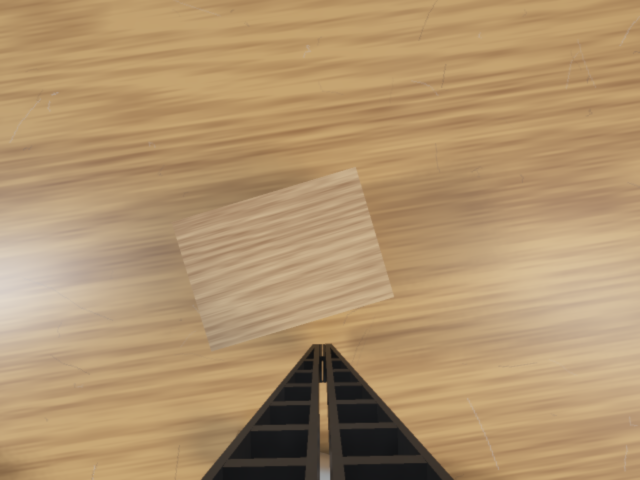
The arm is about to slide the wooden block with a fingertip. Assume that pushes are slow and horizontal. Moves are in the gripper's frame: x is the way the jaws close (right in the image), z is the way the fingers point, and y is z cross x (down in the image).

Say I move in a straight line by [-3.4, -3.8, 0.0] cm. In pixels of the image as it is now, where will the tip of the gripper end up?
[256, 285]

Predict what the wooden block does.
It slides, and turns clockwise by about 30° (seen from above).
